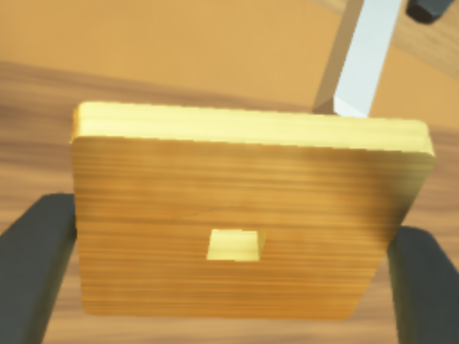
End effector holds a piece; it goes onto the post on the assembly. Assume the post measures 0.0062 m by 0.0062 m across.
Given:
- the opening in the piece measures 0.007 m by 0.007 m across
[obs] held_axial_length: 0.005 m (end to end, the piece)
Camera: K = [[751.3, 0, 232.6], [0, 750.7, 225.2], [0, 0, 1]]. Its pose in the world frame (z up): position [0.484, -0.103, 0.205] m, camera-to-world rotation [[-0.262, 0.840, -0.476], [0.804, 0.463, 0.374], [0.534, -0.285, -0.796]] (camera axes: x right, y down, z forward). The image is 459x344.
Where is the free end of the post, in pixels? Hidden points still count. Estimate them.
[336, 121]

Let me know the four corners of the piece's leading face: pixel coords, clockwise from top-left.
[73, 98], [432, 119], [344, 292], [85, 286]

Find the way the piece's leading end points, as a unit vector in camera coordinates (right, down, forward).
[-0.04, -0.82, 0.56]

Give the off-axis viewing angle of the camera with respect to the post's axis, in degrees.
56°

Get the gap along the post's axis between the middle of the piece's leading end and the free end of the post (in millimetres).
22.5 mm

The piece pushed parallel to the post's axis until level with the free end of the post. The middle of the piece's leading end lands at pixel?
[282, 81]

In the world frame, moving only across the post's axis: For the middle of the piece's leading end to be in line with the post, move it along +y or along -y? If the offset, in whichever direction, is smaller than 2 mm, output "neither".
+y

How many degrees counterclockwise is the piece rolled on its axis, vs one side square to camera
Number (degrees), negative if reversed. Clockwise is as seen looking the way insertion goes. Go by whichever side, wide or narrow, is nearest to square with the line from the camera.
-9

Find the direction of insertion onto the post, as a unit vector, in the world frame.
[-1.00, 0.00, 0.08]

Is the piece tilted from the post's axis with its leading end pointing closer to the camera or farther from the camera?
Farther

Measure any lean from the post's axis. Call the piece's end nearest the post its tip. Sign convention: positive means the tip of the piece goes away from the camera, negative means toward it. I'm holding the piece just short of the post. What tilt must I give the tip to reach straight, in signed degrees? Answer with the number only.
-12

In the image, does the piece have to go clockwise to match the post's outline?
Yes.

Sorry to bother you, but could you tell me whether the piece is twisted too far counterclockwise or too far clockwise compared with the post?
Counterclockwise

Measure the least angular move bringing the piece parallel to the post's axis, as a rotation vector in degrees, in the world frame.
[-1, 19, -12]

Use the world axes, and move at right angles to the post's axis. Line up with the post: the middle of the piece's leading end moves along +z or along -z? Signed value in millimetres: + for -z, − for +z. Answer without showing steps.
0.5

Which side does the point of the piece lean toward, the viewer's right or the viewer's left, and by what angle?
The viewer's left, 19°

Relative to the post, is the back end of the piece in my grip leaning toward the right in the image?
Yes

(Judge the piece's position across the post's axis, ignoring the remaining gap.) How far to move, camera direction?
5.4 mm away from the camera.

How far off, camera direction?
5.4 mm too close to the camera.

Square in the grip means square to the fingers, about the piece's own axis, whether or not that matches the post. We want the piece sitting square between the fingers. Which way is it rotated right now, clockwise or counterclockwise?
Right now it's rotated clockwise, by 4°.

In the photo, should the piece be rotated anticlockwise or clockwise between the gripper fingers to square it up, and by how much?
It should be rotated 4° anticlockwise between the fingers.

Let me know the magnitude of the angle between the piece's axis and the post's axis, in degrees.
22°
